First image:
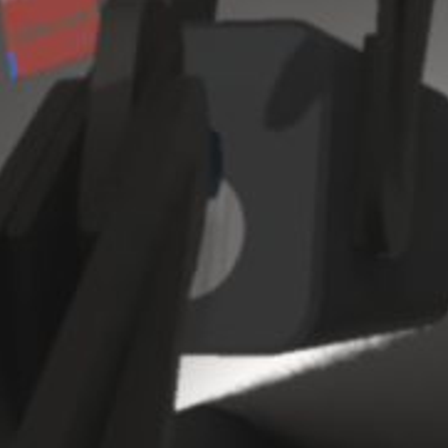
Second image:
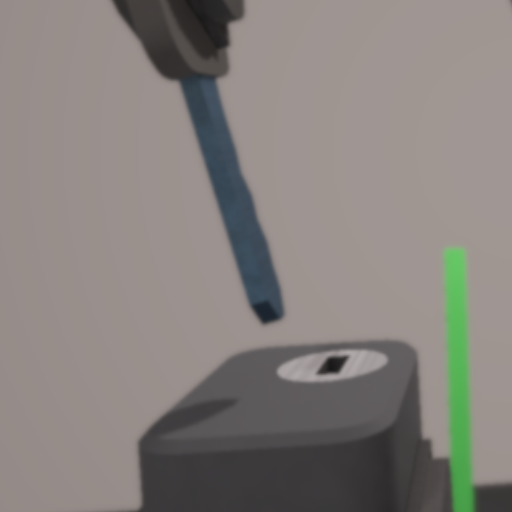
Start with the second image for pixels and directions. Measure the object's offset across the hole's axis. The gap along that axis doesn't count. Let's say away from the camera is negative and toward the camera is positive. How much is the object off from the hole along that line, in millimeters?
+4.4 mm
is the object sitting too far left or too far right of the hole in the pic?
too far left
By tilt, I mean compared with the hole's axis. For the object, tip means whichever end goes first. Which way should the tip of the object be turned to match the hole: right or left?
Left
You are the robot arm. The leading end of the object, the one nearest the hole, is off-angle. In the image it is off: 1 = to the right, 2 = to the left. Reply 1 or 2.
1
